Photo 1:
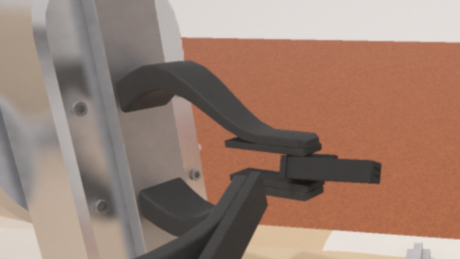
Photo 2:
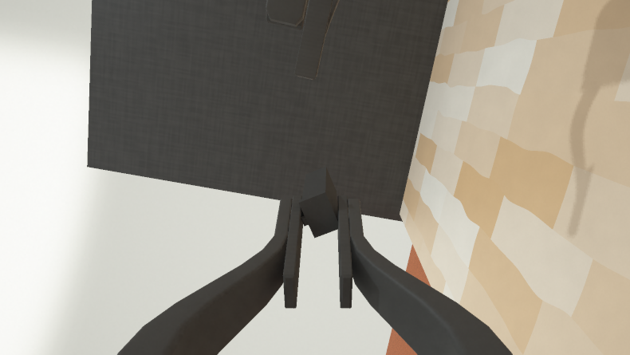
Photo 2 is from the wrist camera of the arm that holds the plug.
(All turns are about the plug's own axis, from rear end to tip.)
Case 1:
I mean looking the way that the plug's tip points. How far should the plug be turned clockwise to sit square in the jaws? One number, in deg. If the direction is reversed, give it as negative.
22.1
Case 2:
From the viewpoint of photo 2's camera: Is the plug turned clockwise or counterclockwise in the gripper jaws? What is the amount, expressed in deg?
Counterclockwise, 22.1°
